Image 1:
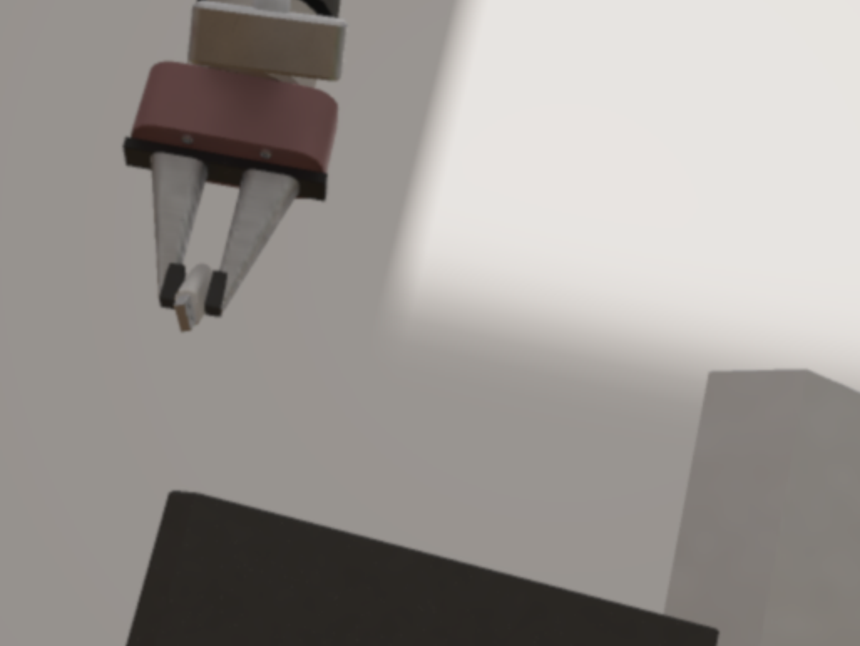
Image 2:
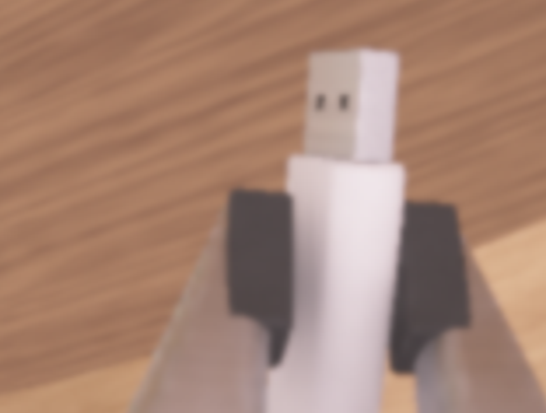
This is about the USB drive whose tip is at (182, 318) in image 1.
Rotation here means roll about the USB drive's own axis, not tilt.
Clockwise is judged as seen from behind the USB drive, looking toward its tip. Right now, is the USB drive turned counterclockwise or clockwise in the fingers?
clockwise

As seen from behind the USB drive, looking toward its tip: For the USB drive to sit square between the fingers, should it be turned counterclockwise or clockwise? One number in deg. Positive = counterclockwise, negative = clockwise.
20.9

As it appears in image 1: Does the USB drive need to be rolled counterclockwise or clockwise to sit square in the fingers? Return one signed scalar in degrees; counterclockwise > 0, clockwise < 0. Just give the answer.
-20.9

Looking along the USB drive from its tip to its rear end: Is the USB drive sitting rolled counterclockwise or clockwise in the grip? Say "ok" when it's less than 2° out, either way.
counterclockwise
